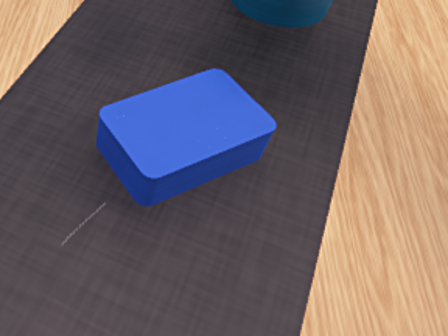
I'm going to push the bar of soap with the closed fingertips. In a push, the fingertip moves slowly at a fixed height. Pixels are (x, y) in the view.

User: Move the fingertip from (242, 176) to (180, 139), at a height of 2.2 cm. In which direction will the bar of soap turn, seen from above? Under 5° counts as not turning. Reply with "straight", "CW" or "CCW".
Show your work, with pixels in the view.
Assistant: In the view, it goes mostly left.
The center of mass is at (182, 133). Projected to the push's height, it's at (185, 123).
The push's line passes below the center of mass.
Pushing left, below the center of mass, turns it clockwise.
Answer: CW
